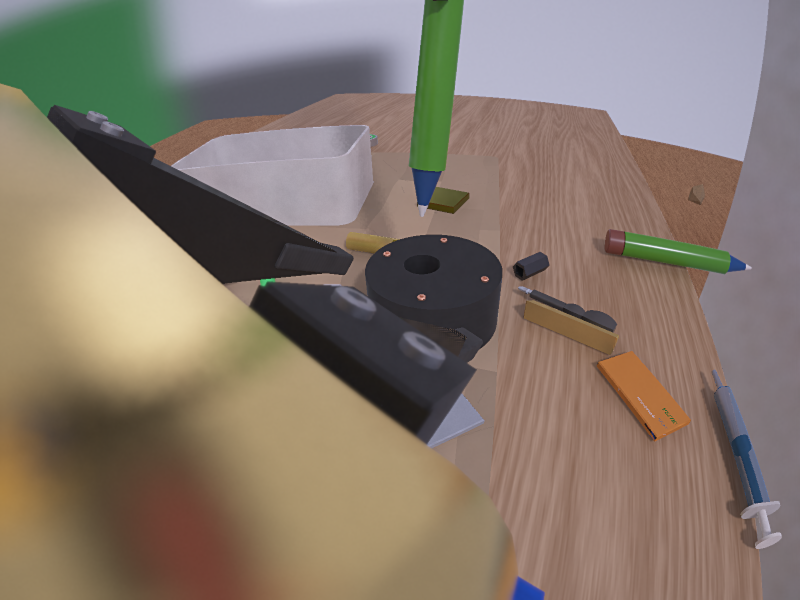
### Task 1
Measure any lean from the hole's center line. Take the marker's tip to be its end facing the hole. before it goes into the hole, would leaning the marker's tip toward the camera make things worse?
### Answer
yes

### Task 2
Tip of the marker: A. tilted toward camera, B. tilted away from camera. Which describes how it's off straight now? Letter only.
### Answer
A

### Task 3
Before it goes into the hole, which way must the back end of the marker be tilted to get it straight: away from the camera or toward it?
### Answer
The back end must be tilted 10° toward the camera.

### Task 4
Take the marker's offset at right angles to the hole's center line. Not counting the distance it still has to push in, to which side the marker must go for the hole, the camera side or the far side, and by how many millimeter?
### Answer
To the camera side, 1.7 mm.

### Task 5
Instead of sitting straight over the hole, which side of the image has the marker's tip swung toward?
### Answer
Left

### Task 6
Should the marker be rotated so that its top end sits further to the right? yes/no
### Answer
no
